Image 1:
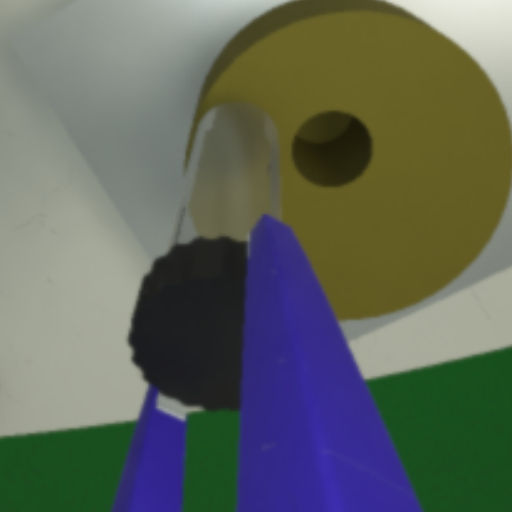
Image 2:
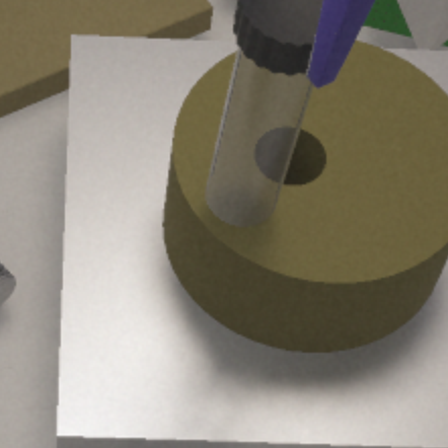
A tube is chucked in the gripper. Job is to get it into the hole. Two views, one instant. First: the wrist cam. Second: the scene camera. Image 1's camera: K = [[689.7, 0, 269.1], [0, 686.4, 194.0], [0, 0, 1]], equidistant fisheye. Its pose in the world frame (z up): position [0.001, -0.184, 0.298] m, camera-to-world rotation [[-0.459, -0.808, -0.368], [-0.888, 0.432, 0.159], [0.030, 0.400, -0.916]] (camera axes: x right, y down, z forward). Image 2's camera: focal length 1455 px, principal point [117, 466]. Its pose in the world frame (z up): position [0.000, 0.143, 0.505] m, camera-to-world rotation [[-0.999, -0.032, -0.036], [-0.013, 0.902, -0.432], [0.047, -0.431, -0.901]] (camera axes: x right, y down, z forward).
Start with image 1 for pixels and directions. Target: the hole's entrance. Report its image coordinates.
[332, 149]

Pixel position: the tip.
[237, 139]

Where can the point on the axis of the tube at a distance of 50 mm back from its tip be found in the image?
[228, 219]

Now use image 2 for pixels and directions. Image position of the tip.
[240, 197]

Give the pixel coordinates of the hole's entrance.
[290, 156]

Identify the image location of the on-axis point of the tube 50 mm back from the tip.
[265, 105]

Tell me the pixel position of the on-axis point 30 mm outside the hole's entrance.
[304, 99]

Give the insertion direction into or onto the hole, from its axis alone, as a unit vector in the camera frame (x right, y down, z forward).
[-0.05, 0.43, 0.90]

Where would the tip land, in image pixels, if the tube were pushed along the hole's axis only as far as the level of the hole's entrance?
[238, 208]

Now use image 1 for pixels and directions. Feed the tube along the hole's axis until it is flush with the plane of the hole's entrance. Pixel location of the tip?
[237, 132]

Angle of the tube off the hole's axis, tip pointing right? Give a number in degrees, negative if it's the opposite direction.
2.0

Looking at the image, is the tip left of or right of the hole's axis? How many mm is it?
Left, 27.7 mm

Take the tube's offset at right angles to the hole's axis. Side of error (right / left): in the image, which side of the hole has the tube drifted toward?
Left

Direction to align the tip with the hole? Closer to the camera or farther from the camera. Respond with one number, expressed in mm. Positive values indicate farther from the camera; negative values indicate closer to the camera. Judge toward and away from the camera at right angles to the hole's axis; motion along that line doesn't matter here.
10.4

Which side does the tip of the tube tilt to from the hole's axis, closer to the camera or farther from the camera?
Closer

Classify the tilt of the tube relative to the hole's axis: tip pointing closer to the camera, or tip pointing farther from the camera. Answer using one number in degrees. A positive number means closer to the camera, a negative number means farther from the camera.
2.4

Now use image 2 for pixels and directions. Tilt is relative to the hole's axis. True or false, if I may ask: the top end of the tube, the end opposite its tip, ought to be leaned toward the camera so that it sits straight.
False

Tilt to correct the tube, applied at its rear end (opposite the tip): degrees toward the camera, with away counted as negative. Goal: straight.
-2.2°

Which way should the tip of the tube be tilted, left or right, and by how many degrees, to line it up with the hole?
Right, 2.1 degrees

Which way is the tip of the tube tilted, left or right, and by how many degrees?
Left, 2.1 degrees
